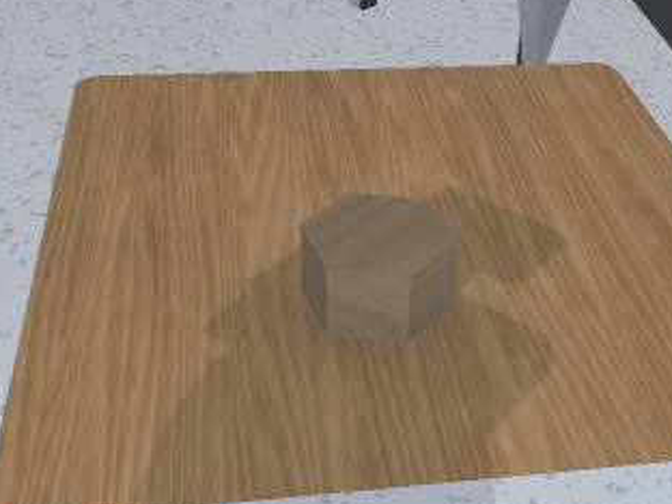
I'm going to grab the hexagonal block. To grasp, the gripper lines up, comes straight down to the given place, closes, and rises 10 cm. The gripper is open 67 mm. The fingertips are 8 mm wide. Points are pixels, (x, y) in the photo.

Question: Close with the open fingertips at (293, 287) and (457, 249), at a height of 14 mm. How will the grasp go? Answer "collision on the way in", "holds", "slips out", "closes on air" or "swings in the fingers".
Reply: holds
